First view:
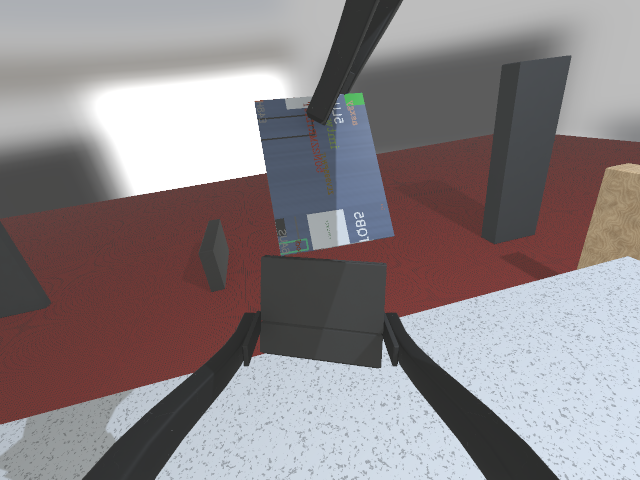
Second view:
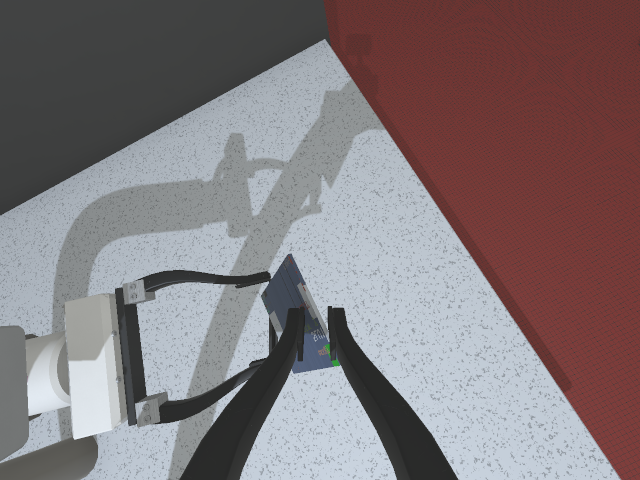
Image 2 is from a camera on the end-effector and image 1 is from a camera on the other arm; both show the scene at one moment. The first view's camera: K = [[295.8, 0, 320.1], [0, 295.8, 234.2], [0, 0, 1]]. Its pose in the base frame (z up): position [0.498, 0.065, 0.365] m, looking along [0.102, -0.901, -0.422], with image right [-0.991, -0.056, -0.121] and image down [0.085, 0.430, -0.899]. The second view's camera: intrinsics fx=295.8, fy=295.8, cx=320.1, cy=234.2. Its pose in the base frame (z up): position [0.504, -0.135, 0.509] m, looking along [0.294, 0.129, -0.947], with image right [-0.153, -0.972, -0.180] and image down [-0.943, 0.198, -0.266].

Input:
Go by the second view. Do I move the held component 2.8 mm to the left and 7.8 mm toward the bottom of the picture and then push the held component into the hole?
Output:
Not yet. That move goes the wrong way. Tilt the held component's rear end 10 deg to the left and 15 deg toward the bottom of the picture, pivoting on its leading end. Twist it 22 deg clockwise, as seen from its rear end. Move the held component 2.8 mm to the left and 7.8 mm toward the top of the picture. Then guide it straight in.
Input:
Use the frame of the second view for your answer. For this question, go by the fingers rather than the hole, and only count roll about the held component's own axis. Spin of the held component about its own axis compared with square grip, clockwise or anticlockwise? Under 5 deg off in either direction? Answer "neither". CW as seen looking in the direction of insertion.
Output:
Anticlockwise
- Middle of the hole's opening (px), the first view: [322, 259]
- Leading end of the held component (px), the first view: [339, 246]
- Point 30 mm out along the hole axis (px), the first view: [324, 198]
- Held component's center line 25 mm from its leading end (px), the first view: [329, 197]
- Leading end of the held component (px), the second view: [277, 332]
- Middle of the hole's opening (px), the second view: [273, 320]
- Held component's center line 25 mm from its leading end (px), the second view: [286, 326]
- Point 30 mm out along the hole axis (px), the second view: [275, 324]
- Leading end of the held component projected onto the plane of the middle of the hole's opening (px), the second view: [277, 331]
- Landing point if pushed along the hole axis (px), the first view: [339, 259]
